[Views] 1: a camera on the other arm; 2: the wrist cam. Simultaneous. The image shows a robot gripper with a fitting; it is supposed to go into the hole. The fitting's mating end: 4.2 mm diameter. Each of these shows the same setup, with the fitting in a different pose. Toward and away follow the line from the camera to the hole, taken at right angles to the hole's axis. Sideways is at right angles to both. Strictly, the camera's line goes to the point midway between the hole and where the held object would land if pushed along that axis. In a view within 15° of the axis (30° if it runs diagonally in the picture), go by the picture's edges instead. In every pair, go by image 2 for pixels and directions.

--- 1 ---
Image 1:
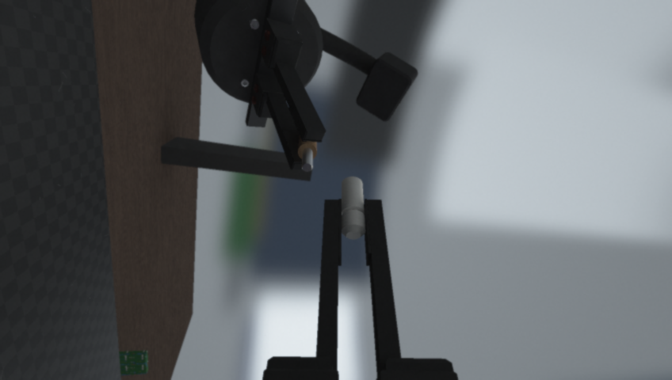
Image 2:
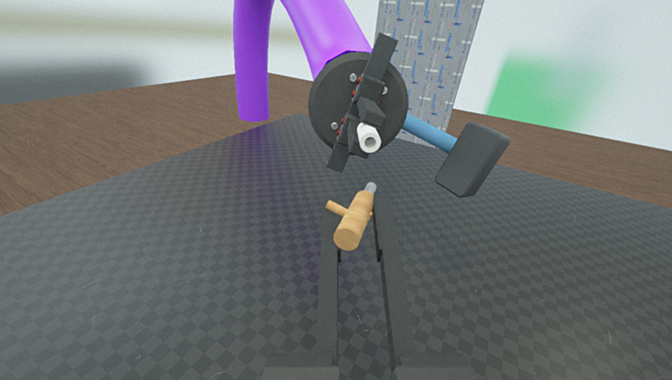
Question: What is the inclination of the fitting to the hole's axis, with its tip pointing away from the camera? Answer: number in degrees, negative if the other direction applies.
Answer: 5
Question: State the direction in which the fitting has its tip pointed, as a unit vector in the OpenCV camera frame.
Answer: [0.30, -0.40, 0.86]

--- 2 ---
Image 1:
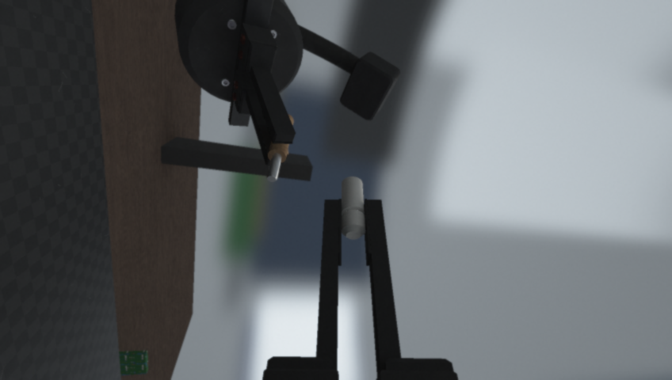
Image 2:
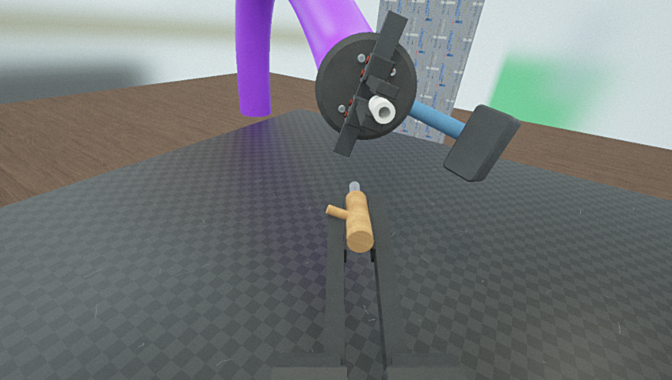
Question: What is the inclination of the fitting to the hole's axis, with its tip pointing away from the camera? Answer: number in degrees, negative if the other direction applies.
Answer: 0
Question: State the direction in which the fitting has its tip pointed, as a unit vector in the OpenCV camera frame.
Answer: [0.02, -0.42, 0.91]

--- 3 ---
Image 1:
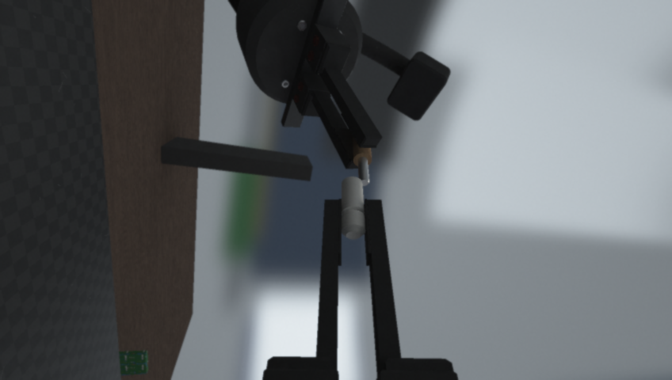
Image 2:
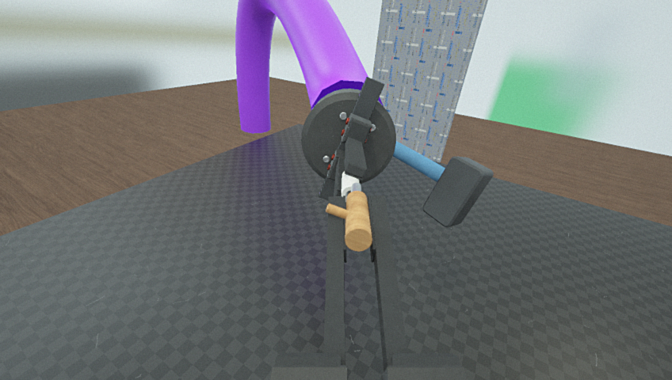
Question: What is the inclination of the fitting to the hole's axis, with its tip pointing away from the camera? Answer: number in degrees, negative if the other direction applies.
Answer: 1
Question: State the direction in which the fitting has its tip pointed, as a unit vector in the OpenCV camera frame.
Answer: [0.05, -0.40, 0.92]

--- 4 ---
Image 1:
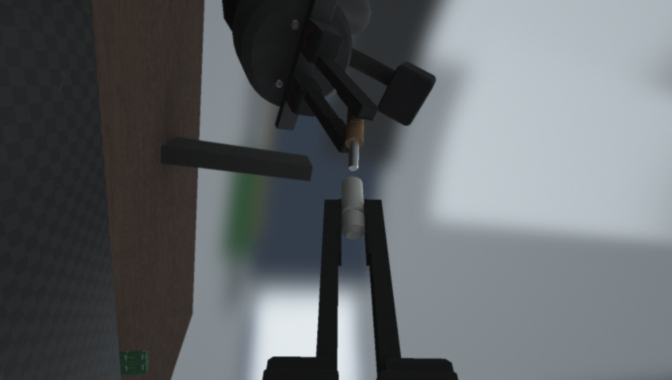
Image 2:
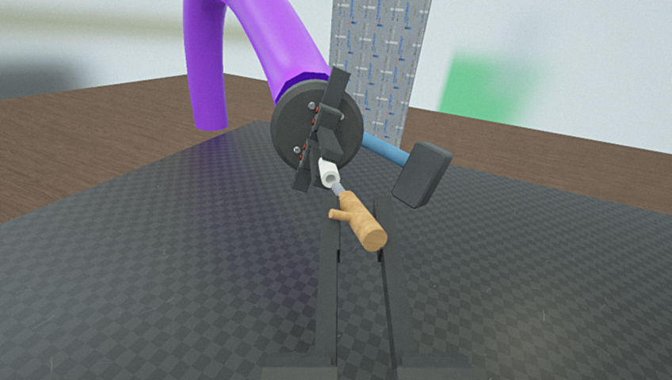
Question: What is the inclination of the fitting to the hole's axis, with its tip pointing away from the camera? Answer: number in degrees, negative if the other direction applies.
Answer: -3
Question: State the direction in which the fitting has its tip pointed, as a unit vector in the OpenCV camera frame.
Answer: [-0.29, -0.41, 0.86]

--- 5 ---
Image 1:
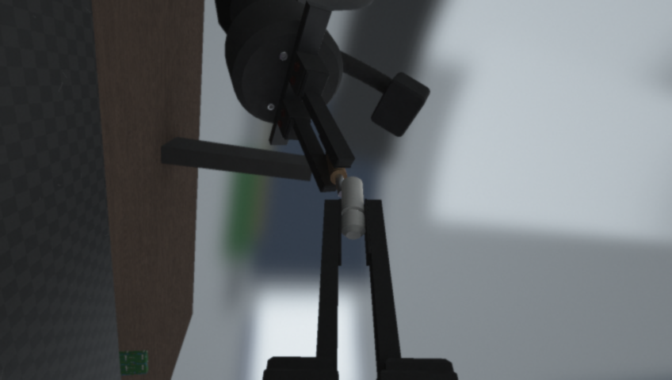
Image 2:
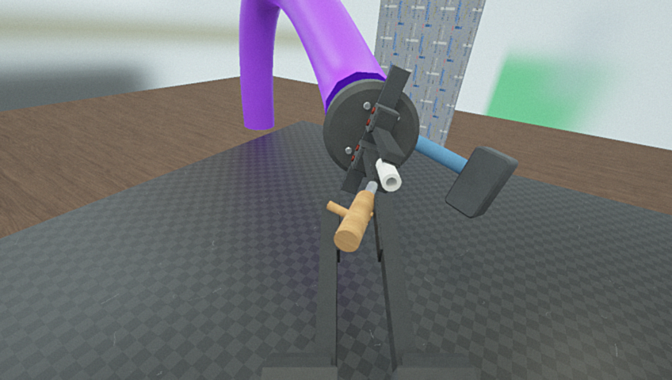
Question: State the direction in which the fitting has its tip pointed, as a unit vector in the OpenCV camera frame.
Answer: [0.31, -0.43, 0.85]
